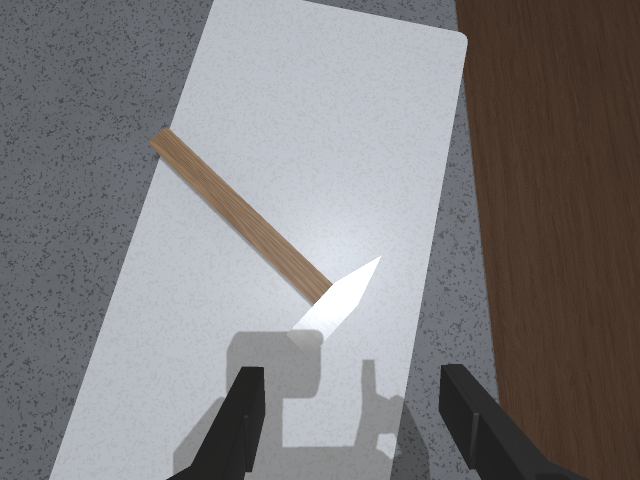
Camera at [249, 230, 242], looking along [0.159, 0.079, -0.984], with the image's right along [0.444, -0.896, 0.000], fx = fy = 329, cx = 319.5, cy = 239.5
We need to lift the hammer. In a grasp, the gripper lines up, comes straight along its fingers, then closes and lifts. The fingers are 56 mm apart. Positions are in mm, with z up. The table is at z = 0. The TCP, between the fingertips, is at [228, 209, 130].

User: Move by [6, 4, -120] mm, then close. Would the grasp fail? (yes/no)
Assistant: yes

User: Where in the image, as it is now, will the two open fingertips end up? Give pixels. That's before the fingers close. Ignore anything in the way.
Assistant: [293, 331] and [374, 330]

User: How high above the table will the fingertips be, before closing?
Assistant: 9 mm

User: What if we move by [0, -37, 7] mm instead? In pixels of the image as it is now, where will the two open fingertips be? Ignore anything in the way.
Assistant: [373, 457] and [566, 454]

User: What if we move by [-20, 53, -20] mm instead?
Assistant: [127, 359] and [272, 357]
